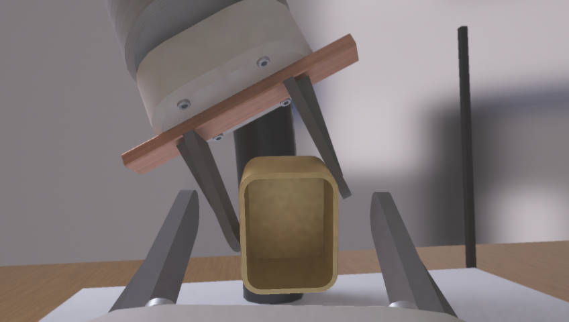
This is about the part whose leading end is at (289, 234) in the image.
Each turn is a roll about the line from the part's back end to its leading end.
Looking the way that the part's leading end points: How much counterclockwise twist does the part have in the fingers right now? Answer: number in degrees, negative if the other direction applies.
27

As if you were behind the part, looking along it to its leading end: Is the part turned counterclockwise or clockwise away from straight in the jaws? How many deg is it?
counterclockwise, 27 degrees
